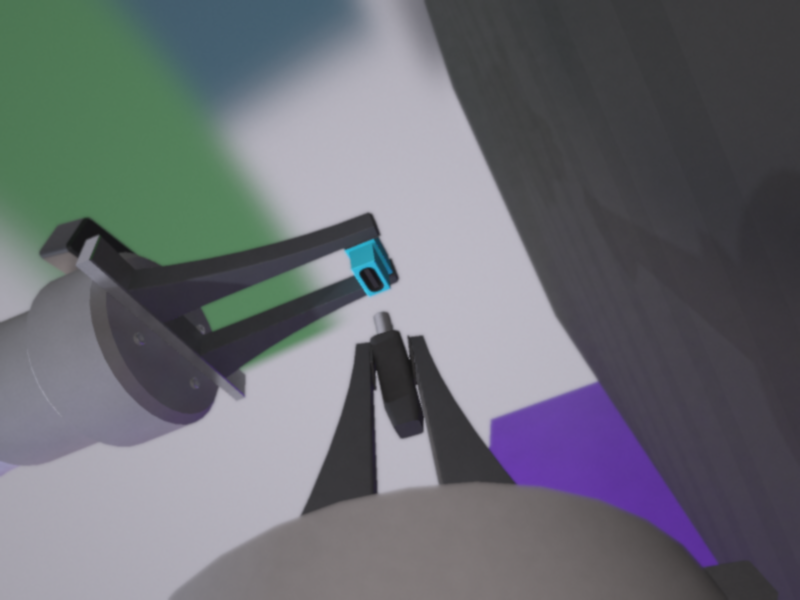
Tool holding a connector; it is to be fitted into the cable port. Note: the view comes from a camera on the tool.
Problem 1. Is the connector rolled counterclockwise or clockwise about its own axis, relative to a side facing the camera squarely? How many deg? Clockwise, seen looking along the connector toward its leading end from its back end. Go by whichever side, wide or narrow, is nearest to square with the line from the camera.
5° counterclockwise
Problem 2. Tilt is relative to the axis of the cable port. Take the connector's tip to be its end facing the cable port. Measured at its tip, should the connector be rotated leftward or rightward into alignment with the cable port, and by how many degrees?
Rightward, 4°
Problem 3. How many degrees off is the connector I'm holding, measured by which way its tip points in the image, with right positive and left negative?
-4°
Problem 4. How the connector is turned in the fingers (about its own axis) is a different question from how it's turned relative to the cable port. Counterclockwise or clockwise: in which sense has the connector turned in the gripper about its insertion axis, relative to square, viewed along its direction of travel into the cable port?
Counterclockwise
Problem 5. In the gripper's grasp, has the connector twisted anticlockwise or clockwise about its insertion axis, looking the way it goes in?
Anticlockwise
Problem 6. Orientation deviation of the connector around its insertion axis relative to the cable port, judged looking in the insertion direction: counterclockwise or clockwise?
clockwise
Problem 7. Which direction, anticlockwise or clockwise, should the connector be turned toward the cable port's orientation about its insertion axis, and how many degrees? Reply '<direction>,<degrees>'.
anticlockwise,9
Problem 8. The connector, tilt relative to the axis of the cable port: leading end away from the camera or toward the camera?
toward
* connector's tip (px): [383, 321]
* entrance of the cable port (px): [371, 280]
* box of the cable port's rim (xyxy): [358, 266, 384, 292]
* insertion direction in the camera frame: [-0.16, -0.72, 0.68]
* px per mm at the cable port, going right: 2.5
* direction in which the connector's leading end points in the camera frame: [-0.22, -0.81, 0.54]
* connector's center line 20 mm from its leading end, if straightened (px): [390, 364]
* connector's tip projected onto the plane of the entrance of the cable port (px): [376, 278]
